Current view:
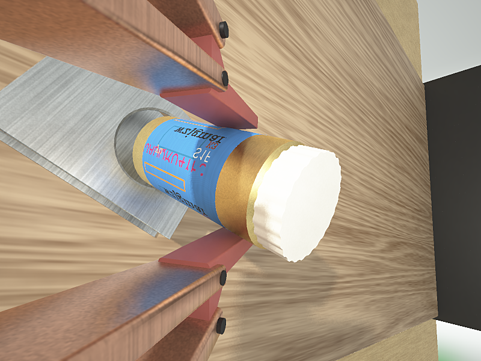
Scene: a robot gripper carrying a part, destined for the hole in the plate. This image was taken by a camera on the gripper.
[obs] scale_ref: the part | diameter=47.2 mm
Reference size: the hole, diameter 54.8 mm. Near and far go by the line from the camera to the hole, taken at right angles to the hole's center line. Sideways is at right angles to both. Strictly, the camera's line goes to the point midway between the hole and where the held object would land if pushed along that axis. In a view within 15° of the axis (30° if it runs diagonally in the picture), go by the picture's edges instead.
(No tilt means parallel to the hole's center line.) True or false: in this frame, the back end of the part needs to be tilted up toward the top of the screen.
True
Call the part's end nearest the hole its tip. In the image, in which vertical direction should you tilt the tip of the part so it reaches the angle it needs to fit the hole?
Down
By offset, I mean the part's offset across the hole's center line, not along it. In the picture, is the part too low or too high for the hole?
It's too low in the picture.
